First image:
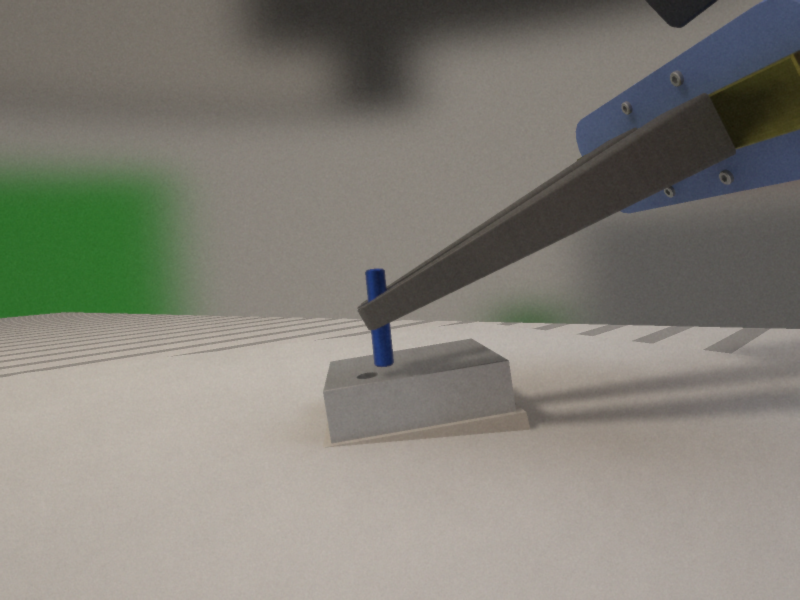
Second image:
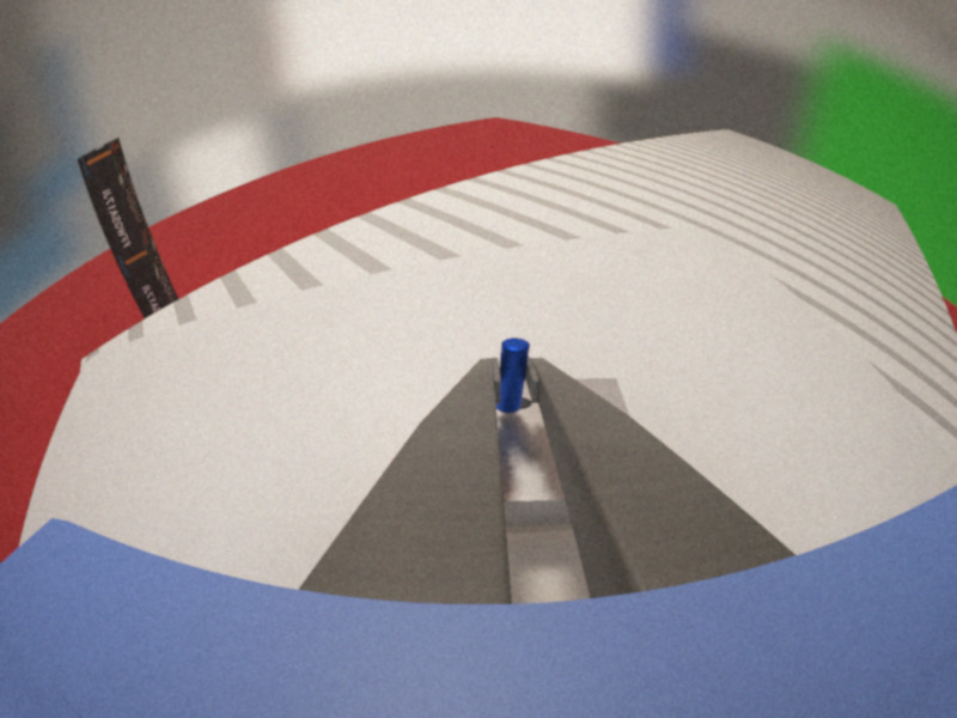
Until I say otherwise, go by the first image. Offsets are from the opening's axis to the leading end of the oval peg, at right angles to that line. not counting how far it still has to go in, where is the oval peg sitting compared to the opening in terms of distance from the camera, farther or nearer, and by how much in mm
nearer, 4.9 mm

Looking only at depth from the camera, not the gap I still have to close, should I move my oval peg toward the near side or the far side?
Toward the far side.

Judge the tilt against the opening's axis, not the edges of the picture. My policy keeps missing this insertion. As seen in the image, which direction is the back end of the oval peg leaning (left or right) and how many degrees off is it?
Right, 3 degrees

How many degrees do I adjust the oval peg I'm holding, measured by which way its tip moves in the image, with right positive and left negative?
3°

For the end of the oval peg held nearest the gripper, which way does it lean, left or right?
right

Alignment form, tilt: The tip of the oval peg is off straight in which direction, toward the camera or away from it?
The tip is off straight by 3° toward the camera.

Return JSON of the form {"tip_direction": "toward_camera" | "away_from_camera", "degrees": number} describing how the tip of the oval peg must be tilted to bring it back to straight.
{"tip_direction": "away_from_camera", "degrees": 3}

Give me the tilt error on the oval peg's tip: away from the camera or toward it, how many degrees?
Toward the camera, 3°

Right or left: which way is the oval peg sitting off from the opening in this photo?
right
